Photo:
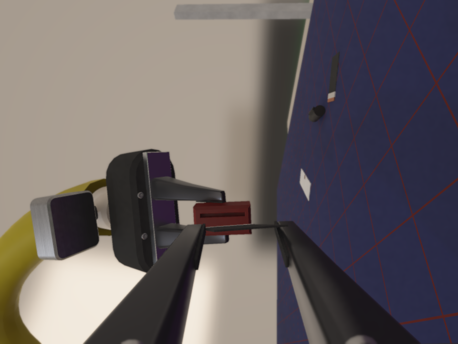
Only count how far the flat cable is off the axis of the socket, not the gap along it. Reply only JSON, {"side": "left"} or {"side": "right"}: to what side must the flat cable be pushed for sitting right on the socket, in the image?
{"side": "left"}

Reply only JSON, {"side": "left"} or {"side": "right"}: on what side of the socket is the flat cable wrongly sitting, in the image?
{"side": "right"}

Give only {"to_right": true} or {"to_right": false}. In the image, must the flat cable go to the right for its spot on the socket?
{"to_right": false}

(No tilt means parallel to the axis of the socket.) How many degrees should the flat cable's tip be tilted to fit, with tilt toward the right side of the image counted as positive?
13°

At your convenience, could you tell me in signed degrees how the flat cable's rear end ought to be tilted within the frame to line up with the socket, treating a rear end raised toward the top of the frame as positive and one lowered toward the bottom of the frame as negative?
-15°

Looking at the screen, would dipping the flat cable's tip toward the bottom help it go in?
No
